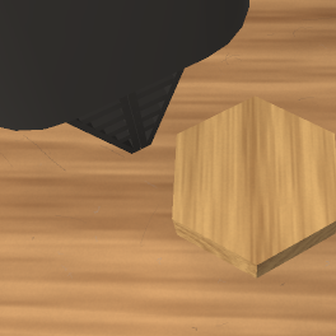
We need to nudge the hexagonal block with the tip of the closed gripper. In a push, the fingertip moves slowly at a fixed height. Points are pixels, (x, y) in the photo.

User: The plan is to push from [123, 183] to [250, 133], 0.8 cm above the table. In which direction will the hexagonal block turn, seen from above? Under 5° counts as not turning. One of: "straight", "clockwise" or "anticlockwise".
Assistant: clockwise
